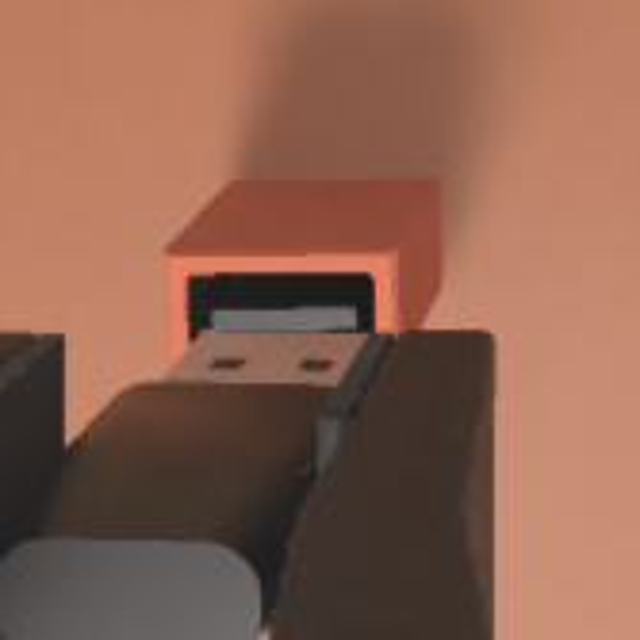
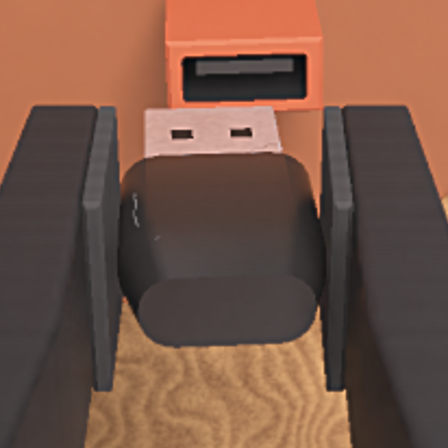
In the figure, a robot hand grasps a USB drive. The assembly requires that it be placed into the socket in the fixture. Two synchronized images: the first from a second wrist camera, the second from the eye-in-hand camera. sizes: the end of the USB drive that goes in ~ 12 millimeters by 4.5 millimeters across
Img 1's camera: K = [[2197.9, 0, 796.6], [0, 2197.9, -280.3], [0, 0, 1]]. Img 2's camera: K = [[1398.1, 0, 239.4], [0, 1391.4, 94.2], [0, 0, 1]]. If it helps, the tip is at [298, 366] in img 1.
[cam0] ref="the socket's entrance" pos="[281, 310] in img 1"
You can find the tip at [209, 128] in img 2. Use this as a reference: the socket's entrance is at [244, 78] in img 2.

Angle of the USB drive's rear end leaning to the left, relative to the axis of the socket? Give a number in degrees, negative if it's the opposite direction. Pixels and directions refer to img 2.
-2

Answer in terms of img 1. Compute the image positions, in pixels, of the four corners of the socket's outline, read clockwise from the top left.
[184, 273], [374, 271], [376, 347], [187, 349]

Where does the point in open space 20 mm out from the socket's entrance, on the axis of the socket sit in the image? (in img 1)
[196, 428]

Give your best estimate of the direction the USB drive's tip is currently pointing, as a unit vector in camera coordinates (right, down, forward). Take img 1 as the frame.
[0.04, -0.08, 1.00]

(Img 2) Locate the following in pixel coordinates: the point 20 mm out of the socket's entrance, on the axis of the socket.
[253, 171]

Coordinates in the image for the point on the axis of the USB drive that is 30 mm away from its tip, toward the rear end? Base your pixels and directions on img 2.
[227, 305]

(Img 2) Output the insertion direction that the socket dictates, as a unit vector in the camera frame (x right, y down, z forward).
[-0.03, -0.42, 0.91]

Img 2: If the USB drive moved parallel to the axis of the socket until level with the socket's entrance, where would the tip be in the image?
[207, 81]

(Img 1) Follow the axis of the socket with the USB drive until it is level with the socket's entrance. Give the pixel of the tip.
[336, 306]
